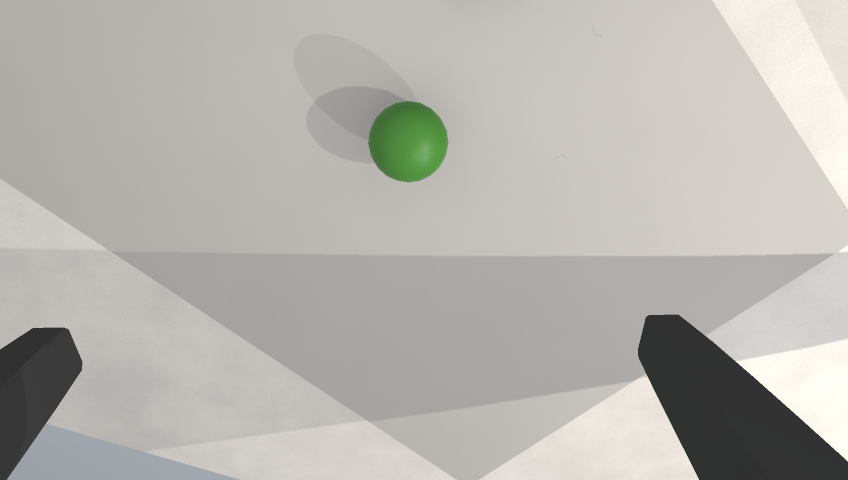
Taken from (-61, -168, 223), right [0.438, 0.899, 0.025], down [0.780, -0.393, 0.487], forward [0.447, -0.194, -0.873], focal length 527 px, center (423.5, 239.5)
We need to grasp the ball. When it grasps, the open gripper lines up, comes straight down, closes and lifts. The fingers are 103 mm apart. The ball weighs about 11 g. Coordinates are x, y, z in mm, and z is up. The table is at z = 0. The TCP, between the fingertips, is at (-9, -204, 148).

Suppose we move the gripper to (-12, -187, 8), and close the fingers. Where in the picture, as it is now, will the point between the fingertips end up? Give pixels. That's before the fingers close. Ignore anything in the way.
(421, 93)

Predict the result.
A finger catches its edge, and pushes it aside.

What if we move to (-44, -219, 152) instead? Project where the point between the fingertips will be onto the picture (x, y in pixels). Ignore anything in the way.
(160, 231)

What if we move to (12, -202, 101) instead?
(418, 279)
